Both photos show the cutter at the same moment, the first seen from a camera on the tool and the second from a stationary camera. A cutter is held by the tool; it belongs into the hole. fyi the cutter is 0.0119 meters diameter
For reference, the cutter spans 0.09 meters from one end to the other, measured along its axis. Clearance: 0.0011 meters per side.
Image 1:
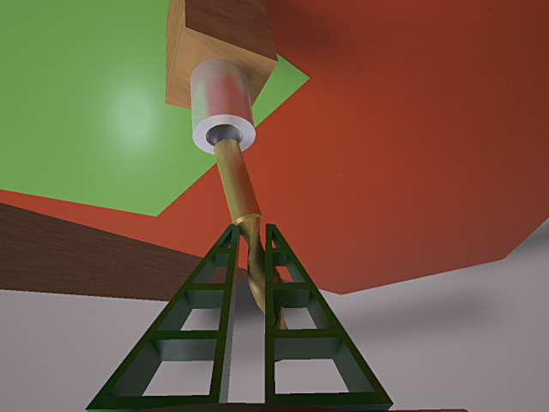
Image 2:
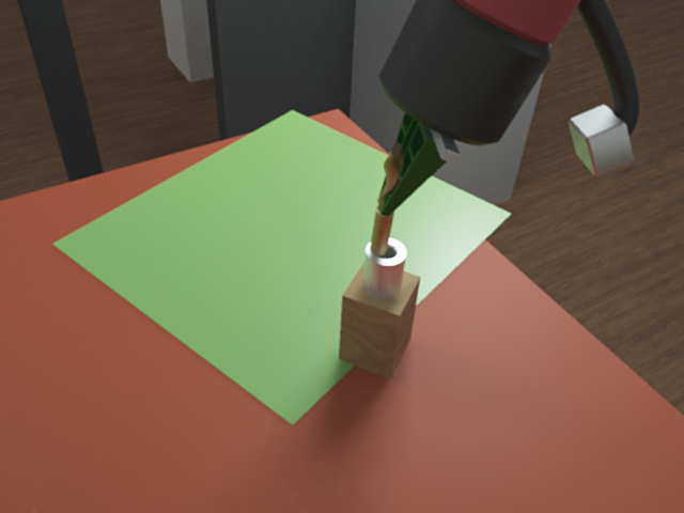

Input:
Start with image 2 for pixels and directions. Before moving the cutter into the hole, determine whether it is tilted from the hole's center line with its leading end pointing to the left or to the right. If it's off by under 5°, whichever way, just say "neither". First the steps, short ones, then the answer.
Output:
Leading end at (378, 250)
50 mm back along its center line: (387, 198)
If it were straight, that would be at (384, 190)
The difference has a component of 4.0 px to the right
At about 1.62 px/mm, that's 4.0 / 1.62 = 2.5 mm
Its rear end leans asin(2.5 / 50) = 3° that way, so its leading end points to the left
Final answer: neither

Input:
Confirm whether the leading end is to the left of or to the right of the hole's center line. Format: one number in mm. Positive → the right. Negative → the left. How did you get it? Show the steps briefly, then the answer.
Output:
Leading end at (378, 250), hole at (386, 251)
Gap along the axis ≈ 0.9 mm
Pushed straight in, it lands at (378, 251)
Its miss has a component of 8.0 px to the left
Scale that way ≈ 1.49 px/mm
Offset = 8.0 / 1.49 = 5.4 mm
Final answer: -5.4

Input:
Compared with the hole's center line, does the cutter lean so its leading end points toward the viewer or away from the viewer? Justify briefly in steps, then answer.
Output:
Leading end at (378, 250)
50 mm back along its center line: (387, 198)
If it were straight, that would be at (384, 190)
The difference has a component of 6.9 px toward the viewer
At about 0.97 px/mm, that's 6.9 / 0.97 = 7.1 mm
Its rear end leans asin(7.1 / 50) = 8° that way, so its leading end points away from the viewer
Final answer: away
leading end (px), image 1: (226, 146)
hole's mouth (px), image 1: (224, 136)
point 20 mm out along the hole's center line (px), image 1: (228, 175)
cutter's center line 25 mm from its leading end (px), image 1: (239, 191)
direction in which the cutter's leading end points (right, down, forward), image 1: [-0.29, -0.85, 0.43]
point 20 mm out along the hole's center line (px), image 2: (388, 228)
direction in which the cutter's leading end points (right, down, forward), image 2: [-0.07, 0.63, 0.77]
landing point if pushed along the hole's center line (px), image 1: (225, 144)
